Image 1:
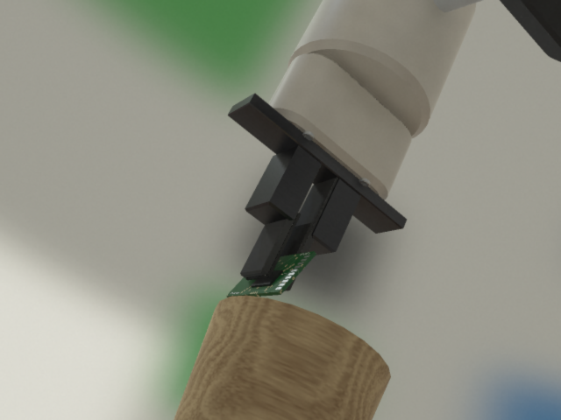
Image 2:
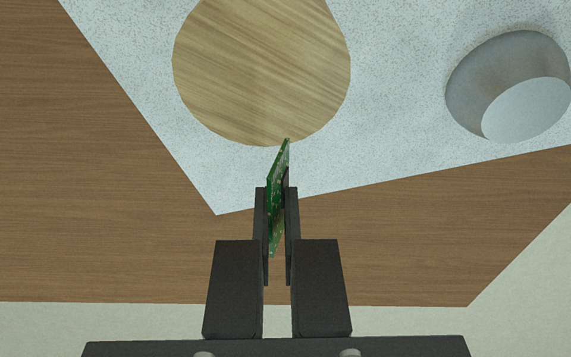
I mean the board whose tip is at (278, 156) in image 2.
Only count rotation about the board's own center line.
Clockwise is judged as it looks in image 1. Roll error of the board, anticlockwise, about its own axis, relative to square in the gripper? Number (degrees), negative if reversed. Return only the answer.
-16

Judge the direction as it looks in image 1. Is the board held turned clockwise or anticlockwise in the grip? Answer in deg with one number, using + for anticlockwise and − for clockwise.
-16
